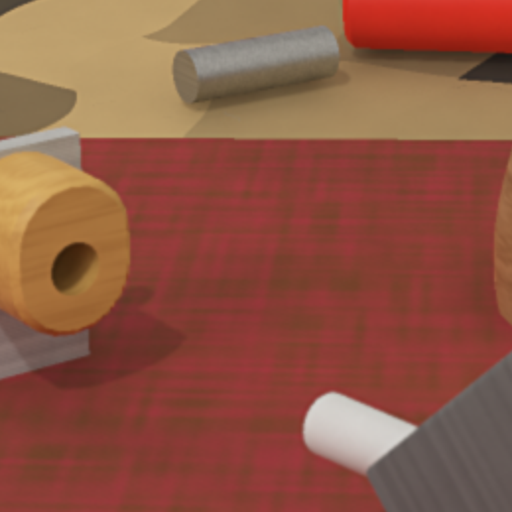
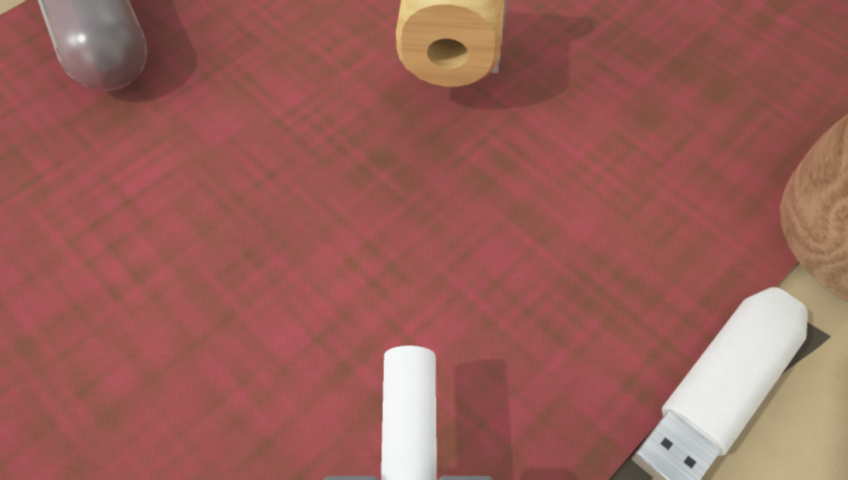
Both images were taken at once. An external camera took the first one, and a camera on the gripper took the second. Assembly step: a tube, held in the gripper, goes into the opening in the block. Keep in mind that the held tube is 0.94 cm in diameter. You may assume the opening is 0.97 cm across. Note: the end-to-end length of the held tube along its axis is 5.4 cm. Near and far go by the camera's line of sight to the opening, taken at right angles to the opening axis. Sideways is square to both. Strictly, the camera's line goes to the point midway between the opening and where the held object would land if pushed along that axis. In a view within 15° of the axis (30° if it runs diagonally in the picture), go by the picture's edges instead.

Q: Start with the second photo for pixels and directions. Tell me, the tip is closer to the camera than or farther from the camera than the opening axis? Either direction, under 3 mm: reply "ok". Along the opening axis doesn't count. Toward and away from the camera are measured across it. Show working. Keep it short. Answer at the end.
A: The second photo: tip at [409, 355], opening at [447, 53]
The first photo: tip at [327, 423], opening at [75, 268]
Let g be the gap along the axis, d the offset away from the second photo's camera, and s the offset to the right in the second photo
s ≈ -0.3 mm
In the second photo it looks 54.8 mm out along the axis: 0.72 g + 0.69 d = 54.8
In the first photo it looks 1.8 mm across the axis (down is positive): 0.83 d - 0.56 s = 1.8
Solving: g = 74.2 mm, d = 2.0 mm
Answer: ok

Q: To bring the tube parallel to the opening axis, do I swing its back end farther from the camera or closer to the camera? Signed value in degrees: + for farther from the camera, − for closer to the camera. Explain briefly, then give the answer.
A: Tip at [409, 355]
20 mm back along its center line: [409, 465]
If it were straight, that would be at [396, 465]
The difference has a component of 0.4 px closer to the camera
At about 1.35 px/mm, that's 0.4 / 1.35 = 0.3 mm
Its back end leans asin(0.3 / 20) = 1° that way, so its tip points farther from the camera
Answer: 1

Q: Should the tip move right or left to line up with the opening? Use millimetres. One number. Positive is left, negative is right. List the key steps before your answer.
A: Tip at [409, 355], opening at [447, 53]
Gap along the axis ≈ 74.1 mm
Pushed straight in, it lands at [445, 59]
Its miss has a component of 1.1 px left
Scale that way ≈ 4.27 px/mm
Offset = 1.1 / 4.27 = 0.3 mm
Answer: -0.3
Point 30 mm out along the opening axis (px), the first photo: [168, 321]
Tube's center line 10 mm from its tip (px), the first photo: [373, 444]
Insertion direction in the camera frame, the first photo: [-0.54, -0.21, 0.81]
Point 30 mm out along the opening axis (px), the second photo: [435, 157]
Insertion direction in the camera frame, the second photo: [0.11, -0.86, 0.50]
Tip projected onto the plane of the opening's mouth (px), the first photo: [73, 280]
